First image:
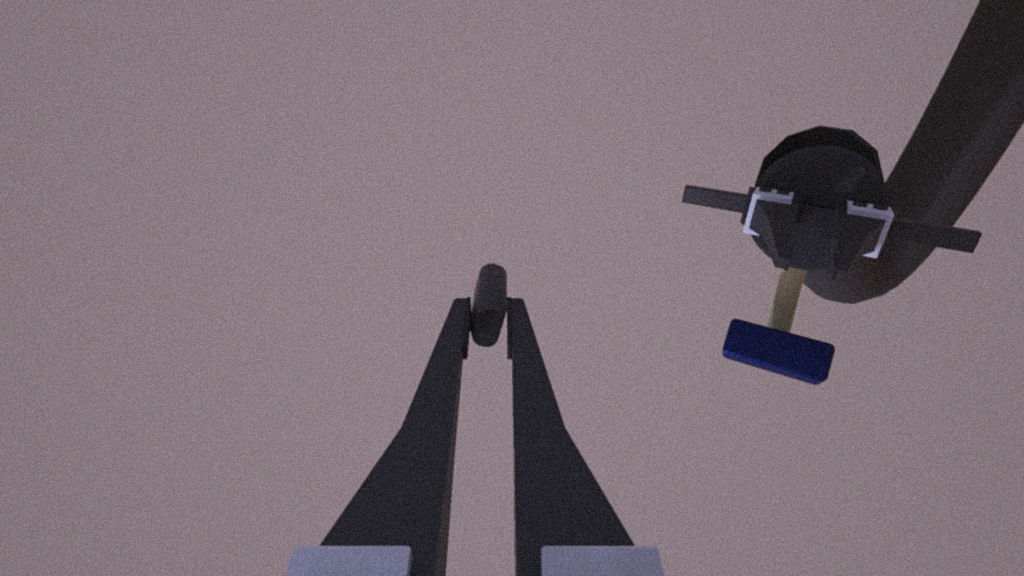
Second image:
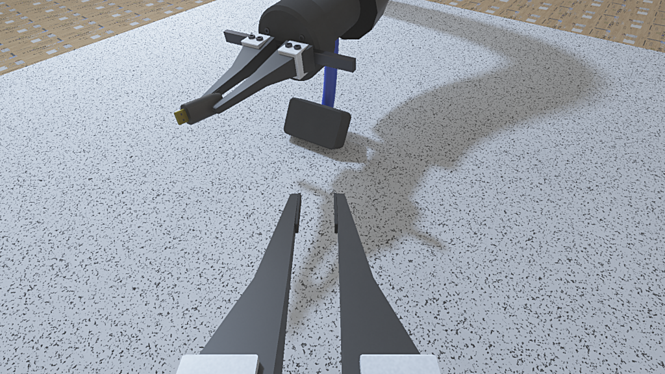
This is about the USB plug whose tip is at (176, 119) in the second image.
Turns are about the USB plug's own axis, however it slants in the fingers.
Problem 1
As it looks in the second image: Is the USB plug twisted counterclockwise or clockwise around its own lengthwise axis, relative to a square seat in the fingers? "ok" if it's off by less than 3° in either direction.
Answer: counterclockwise
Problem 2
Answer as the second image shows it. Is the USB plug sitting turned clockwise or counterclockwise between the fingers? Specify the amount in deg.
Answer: counterclockwise, 14.9°
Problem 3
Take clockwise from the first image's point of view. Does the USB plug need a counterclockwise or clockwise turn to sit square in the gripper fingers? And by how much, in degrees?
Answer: counterclockwise, 14.9°
